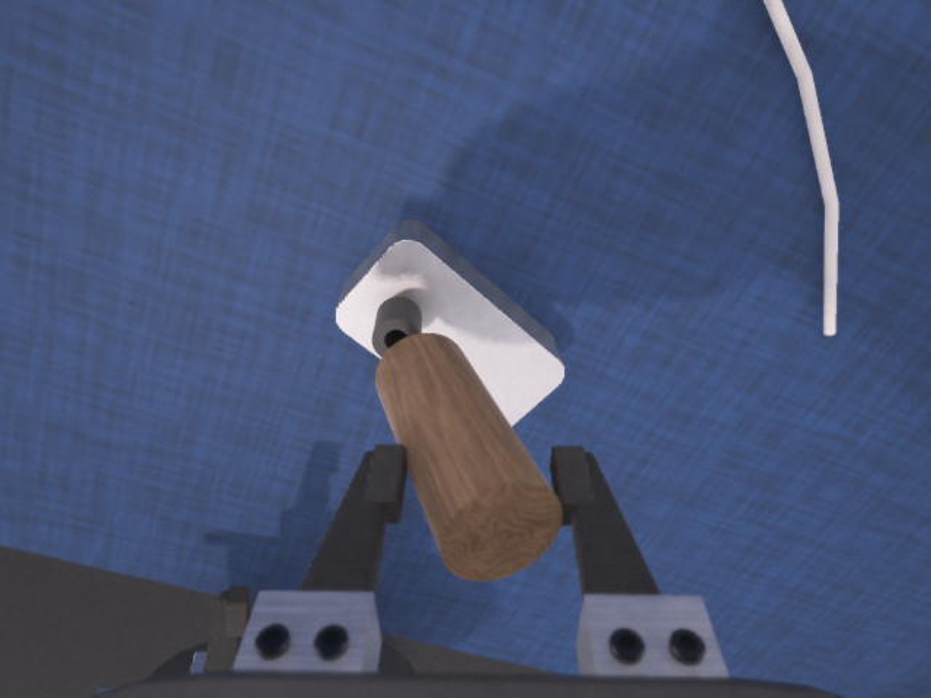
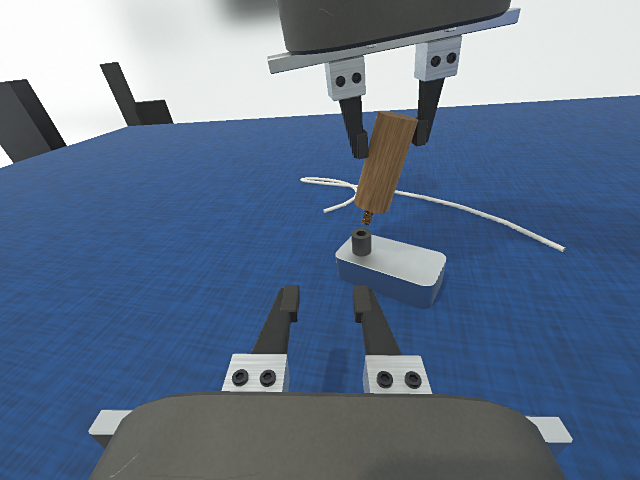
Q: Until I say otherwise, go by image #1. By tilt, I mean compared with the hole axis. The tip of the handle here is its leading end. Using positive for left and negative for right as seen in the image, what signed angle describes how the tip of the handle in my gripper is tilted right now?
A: 16°

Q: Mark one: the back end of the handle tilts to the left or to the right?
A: right

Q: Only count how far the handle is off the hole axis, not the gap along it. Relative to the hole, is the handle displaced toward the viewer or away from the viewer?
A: Toward the viewer

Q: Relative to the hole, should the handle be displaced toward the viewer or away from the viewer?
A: Away from the viewer

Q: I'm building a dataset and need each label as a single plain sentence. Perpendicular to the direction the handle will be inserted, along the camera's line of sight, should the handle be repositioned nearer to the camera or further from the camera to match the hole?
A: It should be repositioned further from the camera.

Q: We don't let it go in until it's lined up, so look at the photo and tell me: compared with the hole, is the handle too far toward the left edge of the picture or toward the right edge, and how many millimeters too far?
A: Toward the right edge, 3 mm

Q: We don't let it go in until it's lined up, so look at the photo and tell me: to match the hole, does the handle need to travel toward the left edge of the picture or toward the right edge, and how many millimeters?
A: Toward the left edge, 3 mm
